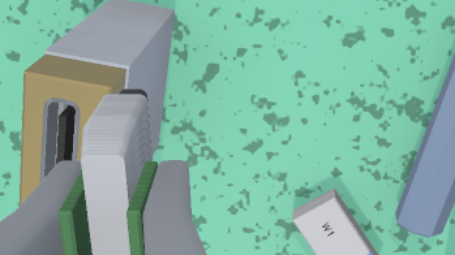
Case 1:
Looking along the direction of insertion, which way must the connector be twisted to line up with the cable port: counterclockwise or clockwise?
clockwise
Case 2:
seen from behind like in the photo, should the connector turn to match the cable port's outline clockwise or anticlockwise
clockwise
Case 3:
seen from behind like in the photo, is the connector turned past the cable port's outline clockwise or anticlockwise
anticlockwise
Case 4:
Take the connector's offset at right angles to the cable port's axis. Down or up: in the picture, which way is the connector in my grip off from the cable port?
up
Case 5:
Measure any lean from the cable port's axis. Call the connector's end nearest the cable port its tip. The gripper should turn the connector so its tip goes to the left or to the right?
So the tip goes to the right.
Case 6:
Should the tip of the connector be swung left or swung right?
It should be swung right.
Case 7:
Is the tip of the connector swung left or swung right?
It's swung left.
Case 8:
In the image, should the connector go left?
Yes
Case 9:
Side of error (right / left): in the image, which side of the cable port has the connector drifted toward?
Right
